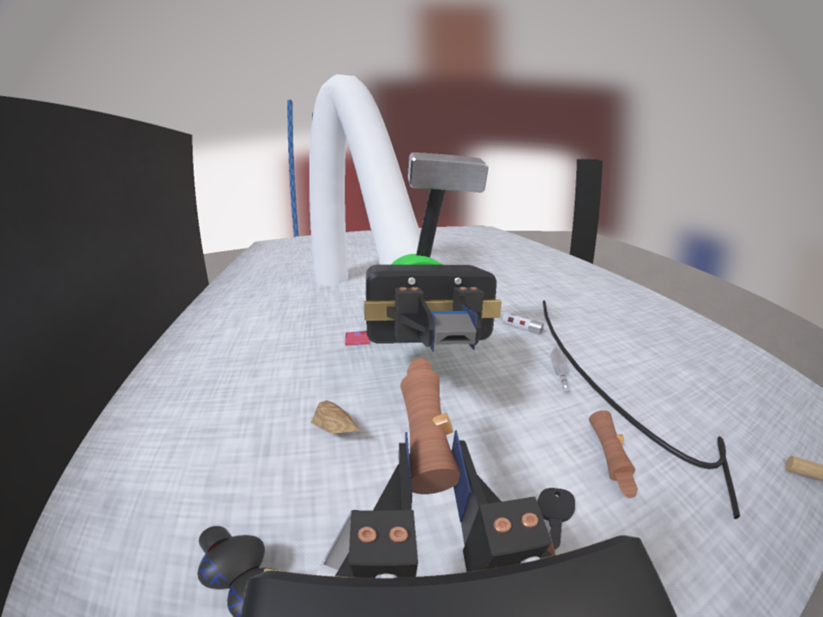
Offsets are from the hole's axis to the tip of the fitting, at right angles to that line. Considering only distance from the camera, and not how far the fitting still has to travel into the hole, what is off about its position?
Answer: It is too far from the camera
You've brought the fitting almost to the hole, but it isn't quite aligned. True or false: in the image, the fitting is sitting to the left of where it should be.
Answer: True
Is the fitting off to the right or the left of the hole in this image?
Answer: The left
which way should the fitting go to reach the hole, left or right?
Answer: right
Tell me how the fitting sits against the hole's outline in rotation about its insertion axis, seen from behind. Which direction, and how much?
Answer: Counterclockwise, 25 degrees
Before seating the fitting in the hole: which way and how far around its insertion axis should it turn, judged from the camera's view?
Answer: clockwise 25°
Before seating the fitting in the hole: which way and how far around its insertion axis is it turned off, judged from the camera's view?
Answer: counterclockwise 25°
